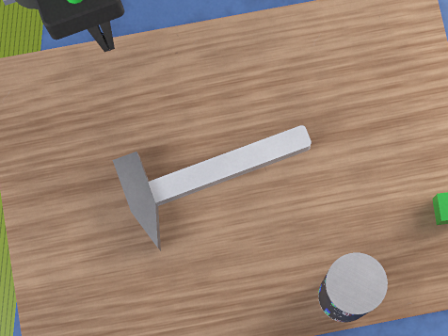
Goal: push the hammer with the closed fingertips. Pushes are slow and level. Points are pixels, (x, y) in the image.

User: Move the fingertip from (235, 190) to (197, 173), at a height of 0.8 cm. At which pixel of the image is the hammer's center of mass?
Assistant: (148, 191)

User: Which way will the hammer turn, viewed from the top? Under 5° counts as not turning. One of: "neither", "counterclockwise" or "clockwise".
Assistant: counterclockwise
